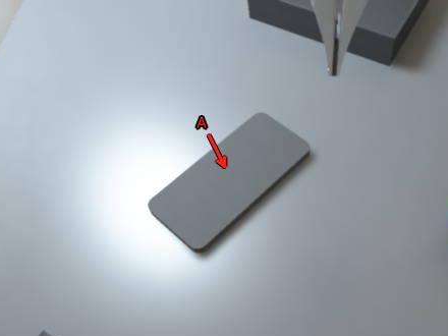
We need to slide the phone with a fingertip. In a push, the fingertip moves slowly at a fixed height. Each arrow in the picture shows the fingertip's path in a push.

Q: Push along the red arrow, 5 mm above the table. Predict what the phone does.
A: It slides along with almost no turn.
